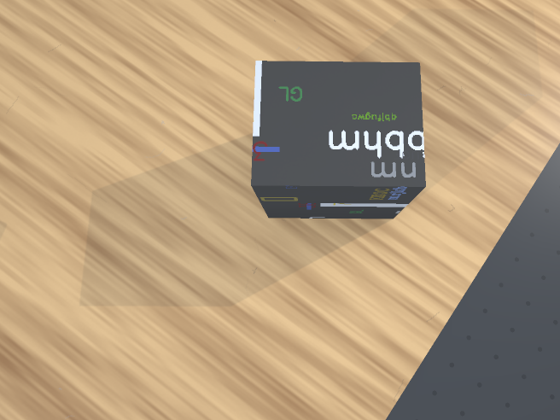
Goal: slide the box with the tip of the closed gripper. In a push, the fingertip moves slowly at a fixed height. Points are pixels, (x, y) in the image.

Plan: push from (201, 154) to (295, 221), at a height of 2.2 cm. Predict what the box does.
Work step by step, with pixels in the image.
In the image, it goes mostly right.
The center of mass is at (334, 150). Projected to the push's height, it's at (333, 157).
The push's line passes below the center of mass.
Pushing right, below the center of mass, turns it counterclockwise.
Answer: It slides, and turns counterclockwise by about 35° (seen from above).
